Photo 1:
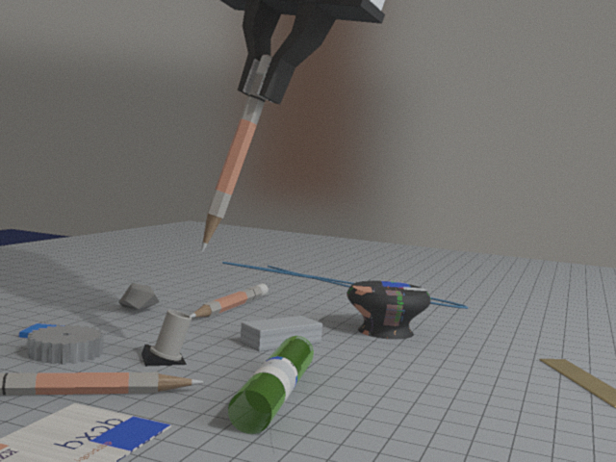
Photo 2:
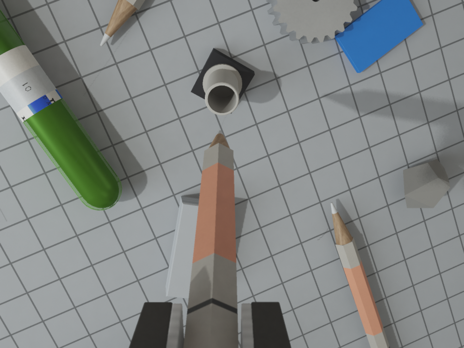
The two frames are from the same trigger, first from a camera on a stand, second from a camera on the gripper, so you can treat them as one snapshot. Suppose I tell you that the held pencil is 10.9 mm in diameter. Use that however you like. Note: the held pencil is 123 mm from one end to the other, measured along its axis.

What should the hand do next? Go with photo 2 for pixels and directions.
It's lined up and straight, so guide it straight in.
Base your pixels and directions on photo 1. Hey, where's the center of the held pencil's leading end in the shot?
x=201, y=252
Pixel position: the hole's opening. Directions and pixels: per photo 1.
x=179, y=314
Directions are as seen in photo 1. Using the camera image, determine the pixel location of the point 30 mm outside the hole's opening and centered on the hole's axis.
x=196, y=266
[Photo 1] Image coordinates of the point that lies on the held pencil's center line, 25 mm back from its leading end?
x=215, y=212
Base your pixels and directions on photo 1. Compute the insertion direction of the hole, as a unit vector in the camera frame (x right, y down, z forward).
[-0.34, 0.94, 0.01]
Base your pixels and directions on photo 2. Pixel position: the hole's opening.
x=222, y=99
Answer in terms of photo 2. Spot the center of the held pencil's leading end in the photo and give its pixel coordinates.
x=220, y=131
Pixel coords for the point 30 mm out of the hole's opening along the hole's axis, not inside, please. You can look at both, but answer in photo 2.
x=221, y=123
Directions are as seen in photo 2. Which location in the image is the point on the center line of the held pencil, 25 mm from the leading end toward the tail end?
x=218, y=160
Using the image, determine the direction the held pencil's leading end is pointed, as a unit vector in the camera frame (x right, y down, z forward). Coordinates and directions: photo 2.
[-0.01, -0.45, 0.89]
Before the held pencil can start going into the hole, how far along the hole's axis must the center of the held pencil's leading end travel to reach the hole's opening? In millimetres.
40 mm
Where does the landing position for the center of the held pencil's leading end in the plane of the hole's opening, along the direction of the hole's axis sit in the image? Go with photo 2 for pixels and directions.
x=221, y=98
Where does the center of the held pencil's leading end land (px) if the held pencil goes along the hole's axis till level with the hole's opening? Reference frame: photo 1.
x=179, y=314
